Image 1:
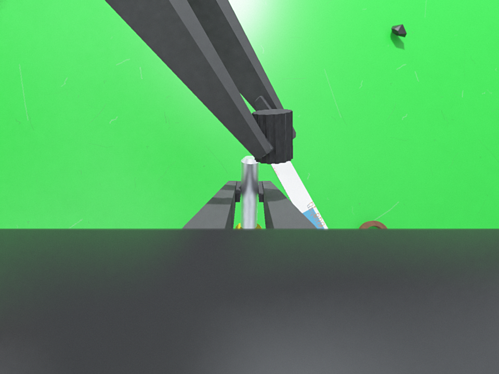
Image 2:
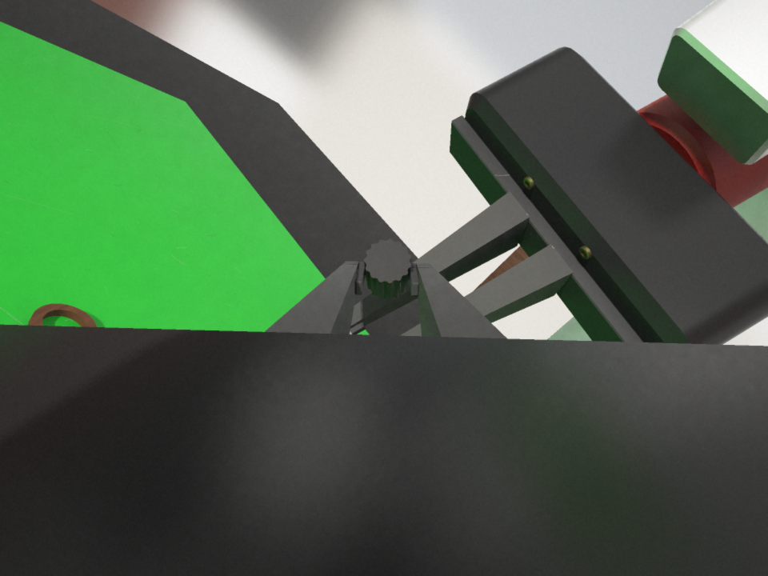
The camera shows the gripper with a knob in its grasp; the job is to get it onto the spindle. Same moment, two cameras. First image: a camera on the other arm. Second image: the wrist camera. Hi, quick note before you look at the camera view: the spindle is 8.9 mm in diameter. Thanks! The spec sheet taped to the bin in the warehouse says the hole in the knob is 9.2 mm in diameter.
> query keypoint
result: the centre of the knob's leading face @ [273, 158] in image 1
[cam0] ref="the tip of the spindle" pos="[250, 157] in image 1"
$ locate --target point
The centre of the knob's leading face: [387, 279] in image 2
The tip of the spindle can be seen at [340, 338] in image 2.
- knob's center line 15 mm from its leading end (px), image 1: [272, 120]
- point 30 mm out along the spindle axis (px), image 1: [251, 92]
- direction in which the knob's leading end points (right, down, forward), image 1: [0.06, 0.93, 0.37]
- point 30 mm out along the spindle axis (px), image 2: [332, 307]
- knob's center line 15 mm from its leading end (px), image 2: [387, 264]
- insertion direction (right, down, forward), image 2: [-0.01, 0.41, 0.91]
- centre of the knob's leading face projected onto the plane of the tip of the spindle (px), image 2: [387, 288]
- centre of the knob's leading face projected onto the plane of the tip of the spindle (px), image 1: [272, 176]

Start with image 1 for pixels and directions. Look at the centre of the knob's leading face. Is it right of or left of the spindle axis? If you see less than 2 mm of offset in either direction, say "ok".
right

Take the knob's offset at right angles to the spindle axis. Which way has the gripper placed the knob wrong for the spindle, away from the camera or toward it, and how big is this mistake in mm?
Toward the camera, 23.4 mm.

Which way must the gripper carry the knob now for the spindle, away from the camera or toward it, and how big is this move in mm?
Away from the camera, 23.4 mm.

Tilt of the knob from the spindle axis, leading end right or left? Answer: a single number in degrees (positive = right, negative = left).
5

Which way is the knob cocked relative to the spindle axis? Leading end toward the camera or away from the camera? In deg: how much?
toward, 3 deg

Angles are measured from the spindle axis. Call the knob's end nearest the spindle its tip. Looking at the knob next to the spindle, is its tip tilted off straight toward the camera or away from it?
Its tip is tilted off toward the camera.

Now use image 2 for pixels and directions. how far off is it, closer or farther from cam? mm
farther, 17.6 mm

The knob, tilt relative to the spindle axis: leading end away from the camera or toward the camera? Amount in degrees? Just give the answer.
away, 5 deg

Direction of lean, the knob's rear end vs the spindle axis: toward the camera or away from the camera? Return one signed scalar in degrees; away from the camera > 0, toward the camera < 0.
-5
